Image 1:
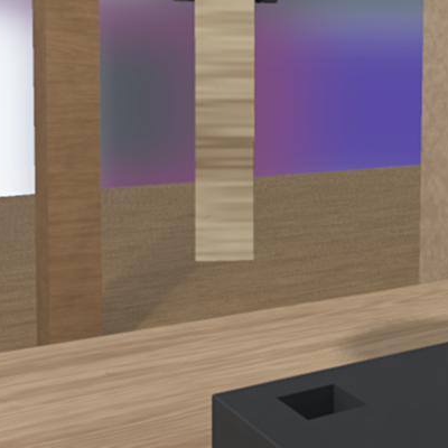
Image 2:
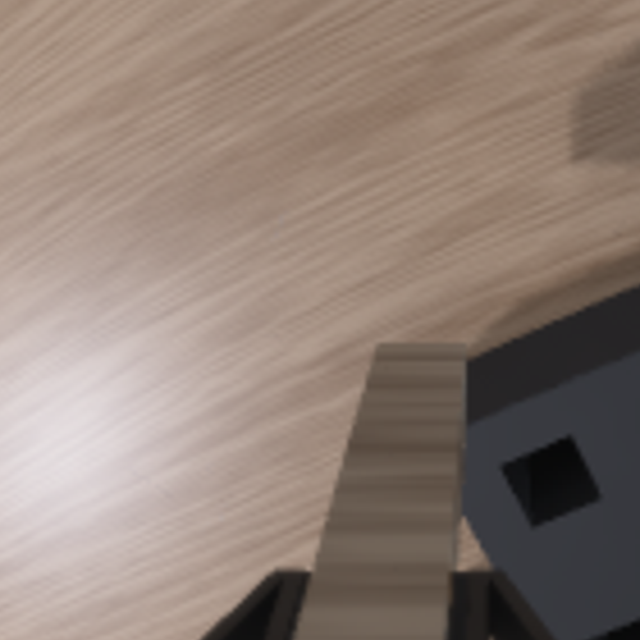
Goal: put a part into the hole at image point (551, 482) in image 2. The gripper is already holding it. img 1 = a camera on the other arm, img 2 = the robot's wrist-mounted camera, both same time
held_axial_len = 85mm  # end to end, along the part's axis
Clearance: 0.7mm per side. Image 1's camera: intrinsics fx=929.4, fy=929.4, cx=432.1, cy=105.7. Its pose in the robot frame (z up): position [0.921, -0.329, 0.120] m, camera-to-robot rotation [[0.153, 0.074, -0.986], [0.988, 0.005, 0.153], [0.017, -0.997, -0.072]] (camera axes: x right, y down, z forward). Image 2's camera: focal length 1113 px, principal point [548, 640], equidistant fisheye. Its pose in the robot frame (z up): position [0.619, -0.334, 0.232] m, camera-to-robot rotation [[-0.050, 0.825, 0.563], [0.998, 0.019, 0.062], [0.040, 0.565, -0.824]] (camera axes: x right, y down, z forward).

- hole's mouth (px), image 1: [321, 401]
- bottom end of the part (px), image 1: [225, 253]
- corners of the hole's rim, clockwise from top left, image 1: [275, 397], [333, 383], [368, 404], [308, 420]
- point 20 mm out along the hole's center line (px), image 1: [322, 314]
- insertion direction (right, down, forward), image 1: [-0.02, 1.00, 0.07]
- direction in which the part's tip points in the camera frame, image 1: [-0.02, 1.00, 0.07]
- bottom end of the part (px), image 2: [422, 384]
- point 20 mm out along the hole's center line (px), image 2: [556, 532]
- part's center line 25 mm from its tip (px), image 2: [411, 448]
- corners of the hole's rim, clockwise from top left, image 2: [498, 465], [571, 434], [603, 499], [532, 528]
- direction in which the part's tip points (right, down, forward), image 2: [-0.04, -0.56, 0.82]
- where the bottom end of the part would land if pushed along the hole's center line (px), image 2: [431, 330]
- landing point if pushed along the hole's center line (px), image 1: [225, 359]
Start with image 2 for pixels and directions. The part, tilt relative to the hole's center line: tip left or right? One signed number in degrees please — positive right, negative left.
0
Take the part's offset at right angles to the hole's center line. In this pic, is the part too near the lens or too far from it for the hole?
Too near
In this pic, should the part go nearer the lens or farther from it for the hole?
Farther
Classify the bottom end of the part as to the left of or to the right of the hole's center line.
left
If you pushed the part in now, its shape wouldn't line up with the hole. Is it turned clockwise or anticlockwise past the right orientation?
It's turned clockwise past it.
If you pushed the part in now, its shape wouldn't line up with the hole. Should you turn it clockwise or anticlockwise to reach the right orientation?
Turn it anticlockwise.
